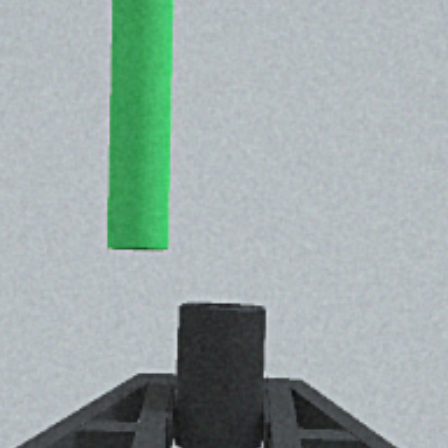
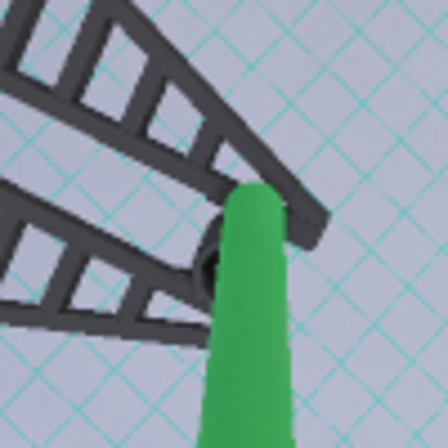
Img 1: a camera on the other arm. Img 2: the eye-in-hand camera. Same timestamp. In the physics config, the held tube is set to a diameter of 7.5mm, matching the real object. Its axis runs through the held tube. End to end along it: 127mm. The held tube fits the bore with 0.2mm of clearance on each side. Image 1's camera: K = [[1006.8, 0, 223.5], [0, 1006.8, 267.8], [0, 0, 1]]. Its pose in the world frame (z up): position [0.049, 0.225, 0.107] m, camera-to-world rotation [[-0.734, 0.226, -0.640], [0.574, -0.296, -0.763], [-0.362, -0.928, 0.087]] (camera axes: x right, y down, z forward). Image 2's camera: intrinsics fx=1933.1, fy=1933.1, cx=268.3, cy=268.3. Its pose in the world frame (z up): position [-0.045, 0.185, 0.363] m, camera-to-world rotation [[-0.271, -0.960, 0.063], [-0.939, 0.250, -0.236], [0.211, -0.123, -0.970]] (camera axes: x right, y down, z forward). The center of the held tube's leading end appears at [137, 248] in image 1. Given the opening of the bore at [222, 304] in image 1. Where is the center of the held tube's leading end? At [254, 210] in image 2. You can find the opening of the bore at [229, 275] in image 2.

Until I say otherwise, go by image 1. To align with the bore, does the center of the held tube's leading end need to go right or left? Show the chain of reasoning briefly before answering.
Tip at [137, 248], bore at [222, 304]
Gap along the axis ≈ 6.5 mm
Pushed straight in, it lands at [135, 301]
Its miss has a component of 87.0 px left
Scale that way ≈ 8.2 px/mm
Offset = 87.0 / 8.2 = 10.6 mm
=> Right
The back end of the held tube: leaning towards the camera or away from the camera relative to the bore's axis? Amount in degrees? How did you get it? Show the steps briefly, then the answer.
Tip at [137, 248]
20 mm back along its center line: [141, 85]
If it were straight, that would be at [143, 84]
The difference has a component of 1.3 px away from the camera
At about 1.43 px/mm, that's 1.3 / 1.43 = 0.9 mm
Its back end leans asin(0.9 / 20) = 3° that way, so its tip points towards the camera
=> Away, 3°
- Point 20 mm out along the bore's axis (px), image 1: [228, 141]
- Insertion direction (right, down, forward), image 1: [-0.04, 1.00, 0.01]
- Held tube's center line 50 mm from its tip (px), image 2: [251, 296]
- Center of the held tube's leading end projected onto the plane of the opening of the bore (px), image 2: [256, 201]
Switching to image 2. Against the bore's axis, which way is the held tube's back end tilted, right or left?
Right
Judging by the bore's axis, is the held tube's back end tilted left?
No
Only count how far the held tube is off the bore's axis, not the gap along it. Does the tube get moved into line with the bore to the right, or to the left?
left
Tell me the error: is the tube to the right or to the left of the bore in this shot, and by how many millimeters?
To the right, 3.6 millimeters
